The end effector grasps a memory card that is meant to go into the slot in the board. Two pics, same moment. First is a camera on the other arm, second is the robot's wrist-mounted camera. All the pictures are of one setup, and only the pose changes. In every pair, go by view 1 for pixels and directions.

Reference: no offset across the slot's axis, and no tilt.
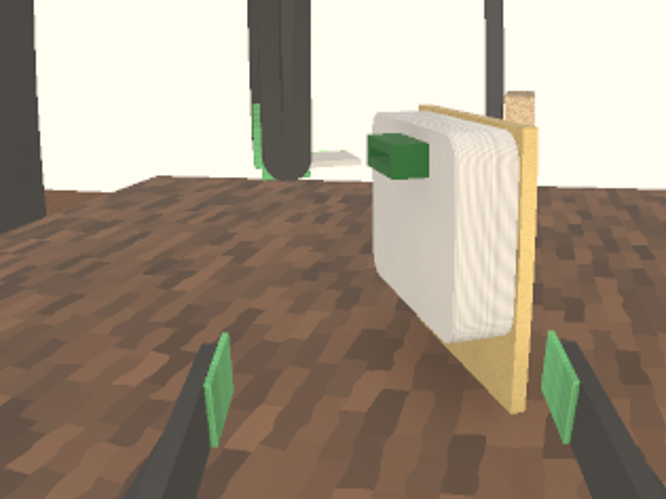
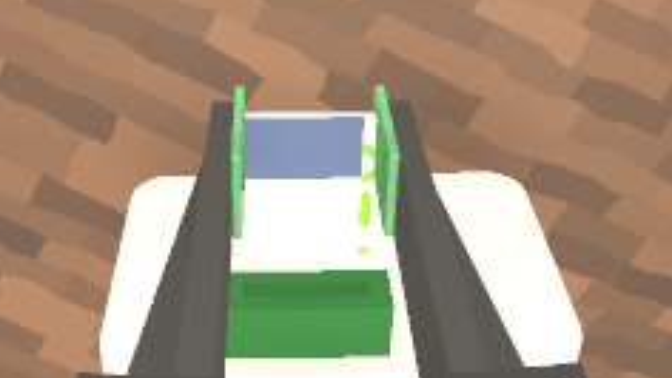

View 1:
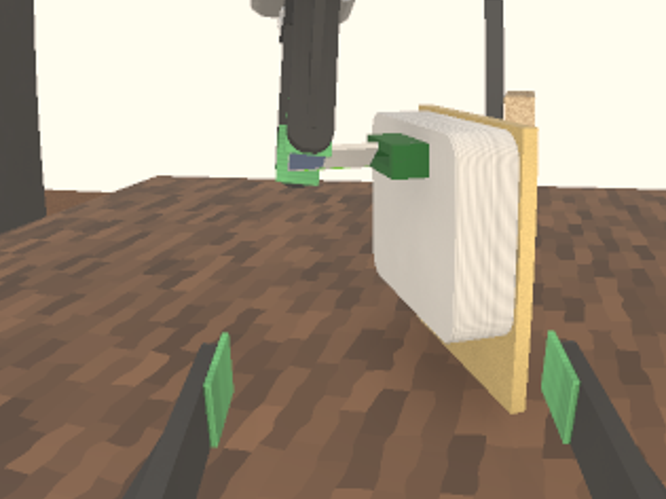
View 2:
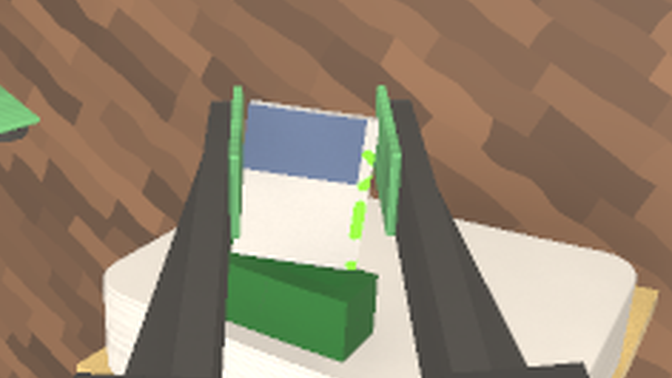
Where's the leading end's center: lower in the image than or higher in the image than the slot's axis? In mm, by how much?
higher, 0.4 mm
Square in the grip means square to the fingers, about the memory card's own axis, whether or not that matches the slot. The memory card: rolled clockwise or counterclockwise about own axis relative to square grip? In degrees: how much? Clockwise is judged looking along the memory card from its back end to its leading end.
clockwise, 7°
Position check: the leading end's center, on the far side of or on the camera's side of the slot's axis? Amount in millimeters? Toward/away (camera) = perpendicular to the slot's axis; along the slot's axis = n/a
far side, 2.0 mm
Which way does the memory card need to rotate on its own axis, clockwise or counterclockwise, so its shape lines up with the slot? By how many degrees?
clockwise, 26°
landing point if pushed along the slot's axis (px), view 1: (377, 155)
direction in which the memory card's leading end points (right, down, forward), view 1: [0.99, -0.06, 0.15]
